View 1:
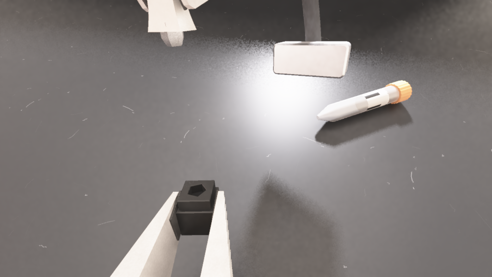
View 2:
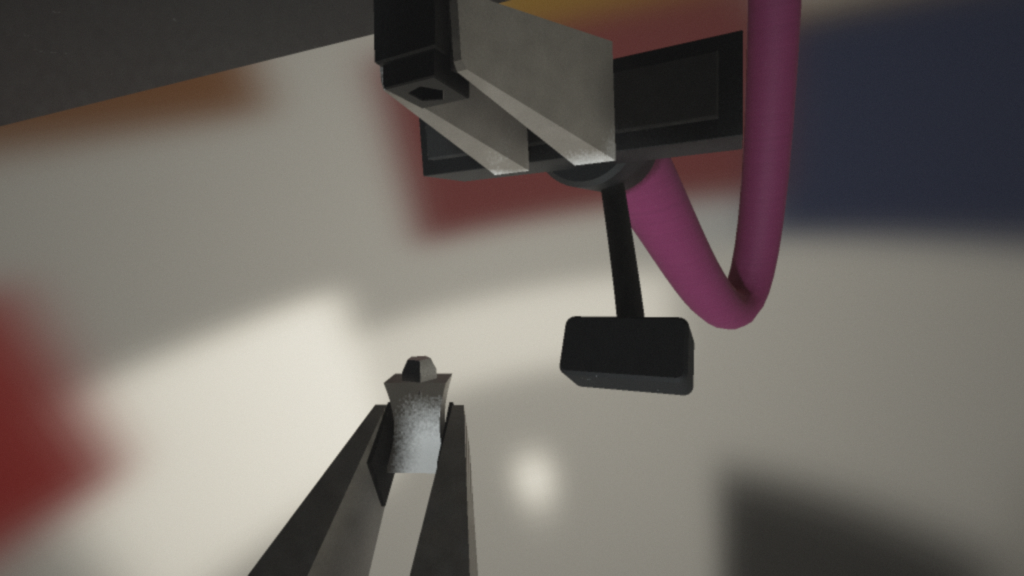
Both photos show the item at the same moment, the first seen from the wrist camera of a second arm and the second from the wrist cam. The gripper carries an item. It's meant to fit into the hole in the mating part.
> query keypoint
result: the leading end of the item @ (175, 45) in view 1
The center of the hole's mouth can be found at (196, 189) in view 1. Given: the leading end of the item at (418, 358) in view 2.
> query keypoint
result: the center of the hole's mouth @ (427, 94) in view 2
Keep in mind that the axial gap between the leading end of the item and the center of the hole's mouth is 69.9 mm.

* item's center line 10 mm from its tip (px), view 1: (169, 16)
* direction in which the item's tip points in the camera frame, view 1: [0.04, 0.87, 0.48]
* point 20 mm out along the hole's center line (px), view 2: (428, 169)
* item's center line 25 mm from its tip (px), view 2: (420, 452)
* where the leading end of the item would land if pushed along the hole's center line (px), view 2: (415, 87)
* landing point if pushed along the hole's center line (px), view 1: (199, 183)
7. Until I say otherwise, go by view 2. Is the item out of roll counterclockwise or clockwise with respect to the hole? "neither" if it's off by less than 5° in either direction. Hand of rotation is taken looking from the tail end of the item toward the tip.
clockwise
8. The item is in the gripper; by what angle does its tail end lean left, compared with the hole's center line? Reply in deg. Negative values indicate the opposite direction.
-0.4
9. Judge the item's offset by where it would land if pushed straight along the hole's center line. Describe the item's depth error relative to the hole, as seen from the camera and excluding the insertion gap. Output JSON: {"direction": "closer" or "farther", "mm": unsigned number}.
{"direction": "closer", "mm": 4}
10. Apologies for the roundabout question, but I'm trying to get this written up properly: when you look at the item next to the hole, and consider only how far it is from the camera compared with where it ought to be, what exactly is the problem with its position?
It's too close to the camera
